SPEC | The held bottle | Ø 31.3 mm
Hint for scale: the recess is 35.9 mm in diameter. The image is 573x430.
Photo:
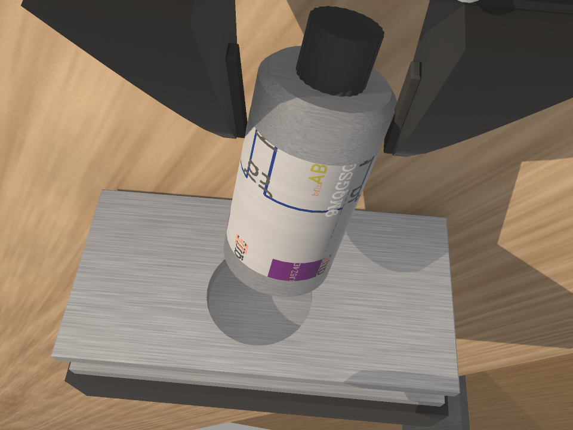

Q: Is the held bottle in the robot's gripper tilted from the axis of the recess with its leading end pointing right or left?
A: left
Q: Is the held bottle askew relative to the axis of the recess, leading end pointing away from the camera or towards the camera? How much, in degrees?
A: 16.2° towards
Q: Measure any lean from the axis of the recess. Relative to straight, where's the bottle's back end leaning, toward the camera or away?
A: It's leaning away from the camera.
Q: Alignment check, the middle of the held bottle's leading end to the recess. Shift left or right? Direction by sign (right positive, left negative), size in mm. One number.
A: -5.5
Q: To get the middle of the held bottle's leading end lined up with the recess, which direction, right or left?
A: left
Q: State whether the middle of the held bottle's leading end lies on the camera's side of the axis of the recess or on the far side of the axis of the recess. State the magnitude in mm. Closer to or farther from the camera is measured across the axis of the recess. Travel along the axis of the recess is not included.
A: 0.8 mm to the camera's side
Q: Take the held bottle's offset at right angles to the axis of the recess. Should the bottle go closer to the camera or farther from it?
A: Farther
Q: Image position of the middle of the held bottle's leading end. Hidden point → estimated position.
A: [276, 257]
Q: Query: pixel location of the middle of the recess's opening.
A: [259, 293]
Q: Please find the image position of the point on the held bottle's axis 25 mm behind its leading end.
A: [295, 194]
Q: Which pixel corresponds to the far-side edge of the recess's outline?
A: [258, 246]
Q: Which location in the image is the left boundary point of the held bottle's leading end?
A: [229, 252]
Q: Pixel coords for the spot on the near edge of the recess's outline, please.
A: [260, 345]
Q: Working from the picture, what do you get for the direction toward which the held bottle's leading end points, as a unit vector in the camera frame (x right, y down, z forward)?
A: [-0.21, 0.71, 0.67]
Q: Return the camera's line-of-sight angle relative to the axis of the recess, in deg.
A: 21.8
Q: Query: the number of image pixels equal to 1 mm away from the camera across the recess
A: 2.8
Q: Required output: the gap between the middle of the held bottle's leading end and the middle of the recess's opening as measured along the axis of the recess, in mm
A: 29.2
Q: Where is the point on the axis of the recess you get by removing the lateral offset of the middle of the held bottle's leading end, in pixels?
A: [257, 256]
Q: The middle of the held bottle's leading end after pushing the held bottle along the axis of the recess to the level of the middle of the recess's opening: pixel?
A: [275, 295]
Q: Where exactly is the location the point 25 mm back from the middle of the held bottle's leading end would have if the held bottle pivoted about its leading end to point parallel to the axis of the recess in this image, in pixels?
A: [276, 214]
